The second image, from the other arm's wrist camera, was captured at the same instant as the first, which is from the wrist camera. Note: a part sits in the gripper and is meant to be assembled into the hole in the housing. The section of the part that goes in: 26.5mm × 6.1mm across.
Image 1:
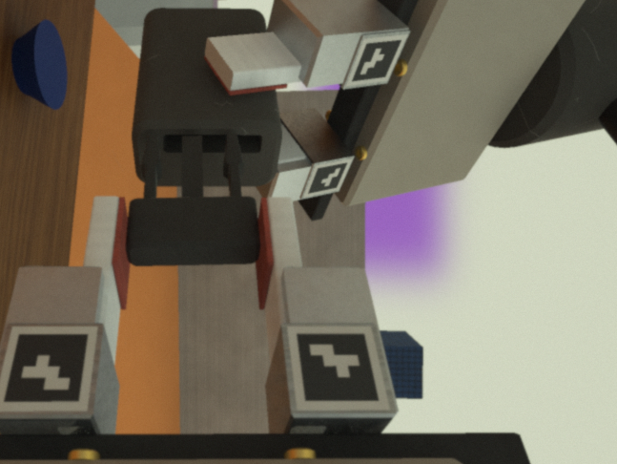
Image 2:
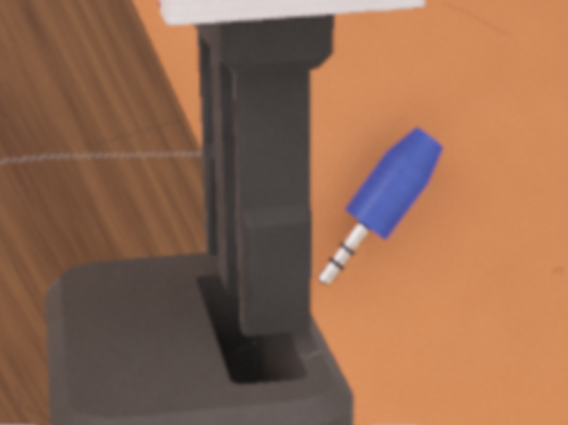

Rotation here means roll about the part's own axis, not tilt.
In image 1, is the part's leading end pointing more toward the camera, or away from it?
Away
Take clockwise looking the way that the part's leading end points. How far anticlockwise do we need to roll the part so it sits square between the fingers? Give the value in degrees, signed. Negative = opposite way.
-1.5
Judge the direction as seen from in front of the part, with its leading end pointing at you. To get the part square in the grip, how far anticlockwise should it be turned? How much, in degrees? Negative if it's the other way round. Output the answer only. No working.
+1.5
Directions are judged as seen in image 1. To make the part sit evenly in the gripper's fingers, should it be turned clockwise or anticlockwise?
Clockwise
